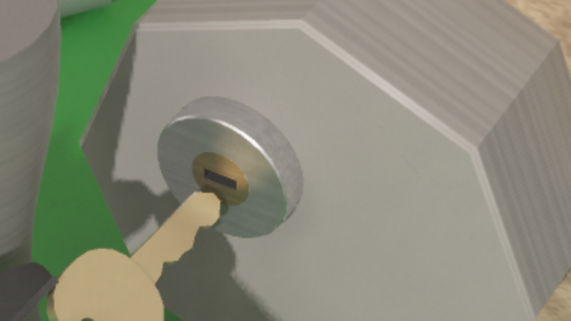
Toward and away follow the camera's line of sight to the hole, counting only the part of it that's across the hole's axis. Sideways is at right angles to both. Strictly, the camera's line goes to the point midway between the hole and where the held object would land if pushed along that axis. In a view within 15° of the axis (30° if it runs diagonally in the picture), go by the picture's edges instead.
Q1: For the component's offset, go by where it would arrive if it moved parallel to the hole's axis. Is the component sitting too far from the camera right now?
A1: Yes

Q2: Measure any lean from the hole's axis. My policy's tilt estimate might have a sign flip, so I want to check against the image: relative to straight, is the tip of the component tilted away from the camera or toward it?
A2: The tip is tilted toward the camera.

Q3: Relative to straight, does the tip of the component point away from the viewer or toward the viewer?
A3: toward

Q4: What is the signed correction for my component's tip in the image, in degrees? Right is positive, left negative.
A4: -3°

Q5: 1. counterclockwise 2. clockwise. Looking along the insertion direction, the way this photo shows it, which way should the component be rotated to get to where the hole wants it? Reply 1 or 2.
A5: 1

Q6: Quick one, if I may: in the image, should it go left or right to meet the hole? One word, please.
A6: left
